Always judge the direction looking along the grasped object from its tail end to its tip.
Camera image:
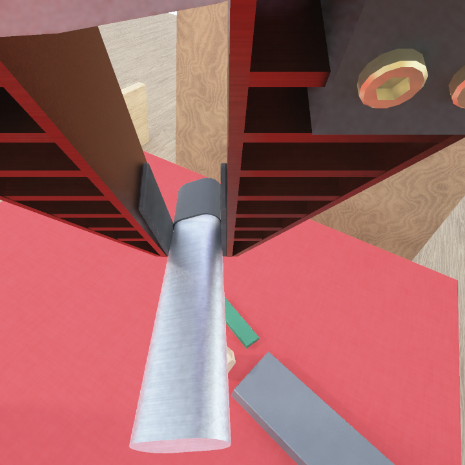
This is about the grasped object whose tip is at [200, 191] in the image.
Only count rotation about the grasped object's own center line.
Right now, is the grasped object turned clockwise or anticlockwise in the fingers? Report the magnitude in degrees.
20.3° anticlockwise
